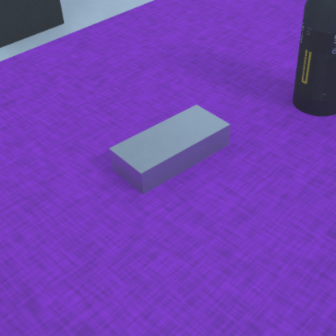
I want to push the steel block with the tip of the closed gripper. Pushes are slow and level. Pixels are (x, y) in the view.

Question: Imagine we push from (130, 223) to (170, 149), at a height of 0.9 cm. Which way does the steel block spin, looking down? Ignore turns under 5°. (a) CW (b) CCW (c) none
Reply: a
